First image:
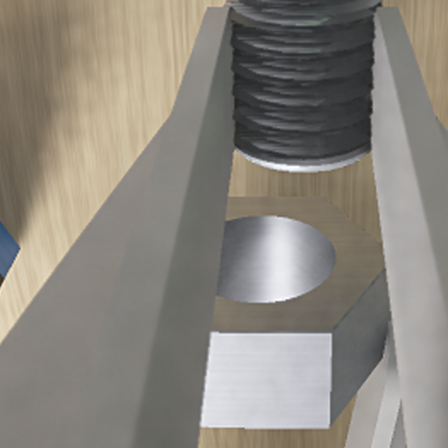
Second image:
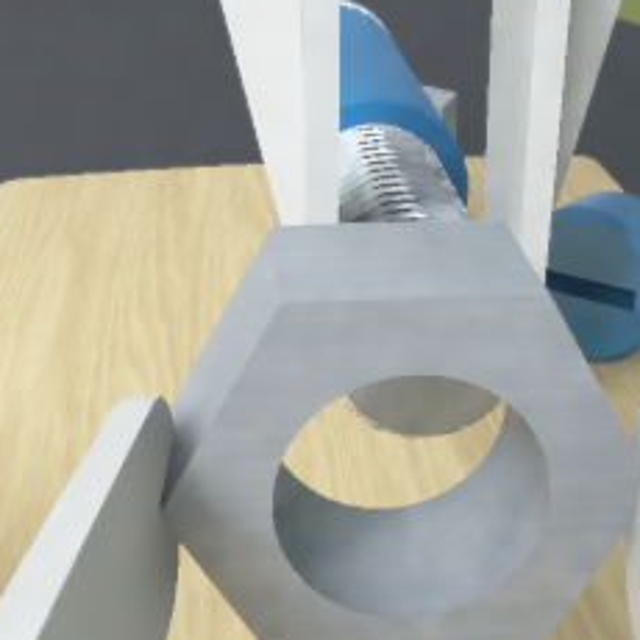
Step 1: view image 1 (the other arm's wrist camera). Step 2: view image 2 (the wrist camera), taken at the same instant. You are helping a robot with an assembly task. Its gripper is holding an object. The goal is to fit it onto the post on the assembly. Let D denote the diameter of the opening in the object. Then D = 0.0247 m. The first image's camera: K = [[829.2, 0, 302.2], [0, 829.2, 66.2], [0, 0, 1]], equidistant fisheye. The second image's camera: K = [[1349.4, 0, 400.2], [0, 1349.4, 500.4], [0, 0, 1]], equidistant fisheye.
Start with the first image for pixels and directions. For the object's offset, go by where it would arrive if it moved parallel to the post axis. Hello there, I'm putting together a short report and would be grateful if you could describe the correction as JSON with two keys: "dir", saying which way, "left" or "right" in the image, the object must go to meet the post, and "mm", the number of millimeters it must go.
{"dir": "right", "mm": 7.2}
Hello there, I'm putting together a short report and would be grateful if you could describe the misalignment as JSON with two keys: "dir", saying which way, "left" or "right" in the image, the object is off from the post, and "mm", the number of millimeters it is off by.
{"dir": "left", "mm": 7.2}
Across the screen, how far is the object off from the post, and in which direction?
7.2 mm to the left
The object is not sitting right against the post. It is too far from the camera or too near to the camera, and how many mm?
Too near to the camera, by 3.2 mm.
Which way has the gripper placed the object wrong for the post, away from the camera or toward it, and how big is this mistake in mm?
Toward the camera, 3.2 mm.
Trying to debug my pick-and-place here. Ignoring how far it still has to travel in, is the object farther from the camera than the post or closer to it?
Closer
